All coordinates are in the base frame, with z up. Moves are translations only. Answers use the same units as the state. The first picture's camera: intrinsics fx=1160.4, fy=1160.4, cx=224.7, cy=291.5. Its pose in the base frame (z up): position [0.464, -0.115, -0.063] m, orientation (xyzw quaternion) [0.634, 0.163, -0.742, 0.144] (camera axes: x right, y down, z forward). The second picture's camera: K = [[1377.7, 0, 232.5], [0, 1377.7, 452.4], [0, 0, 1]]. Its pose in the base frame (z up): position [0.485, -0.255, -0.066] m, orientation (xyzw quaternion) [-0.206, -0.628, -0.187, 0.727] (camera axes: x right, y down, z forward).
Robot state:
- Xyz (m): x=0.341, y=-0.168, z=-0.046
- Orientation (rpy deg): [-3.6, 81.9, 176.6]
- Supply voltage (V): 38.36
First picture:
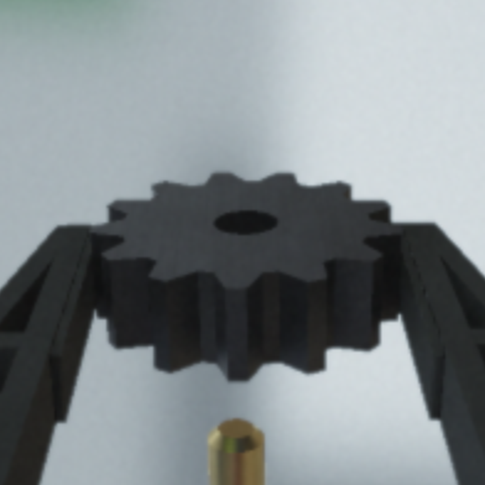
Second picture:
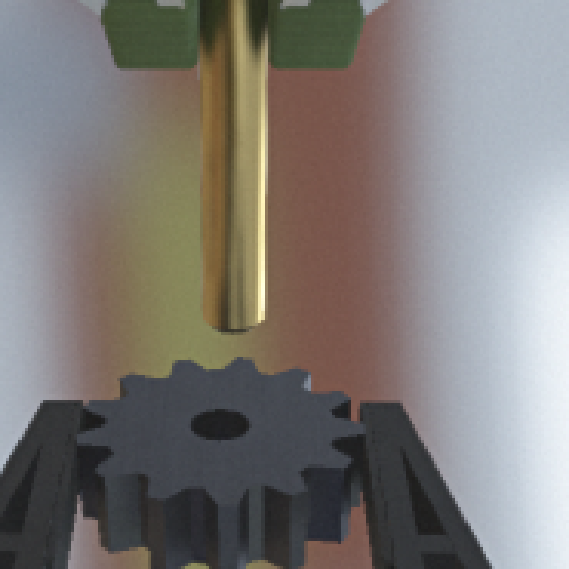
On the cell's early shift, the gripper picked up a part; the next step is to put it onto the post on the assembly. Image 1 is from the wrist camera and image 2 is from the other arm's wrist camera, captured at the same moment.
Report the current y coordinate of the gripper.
-0.168

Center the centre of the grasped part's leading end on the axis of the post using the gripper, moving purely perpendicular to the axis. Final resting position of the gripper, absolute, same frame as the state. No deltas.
x=0.344, y=-0.168, z=-0.045
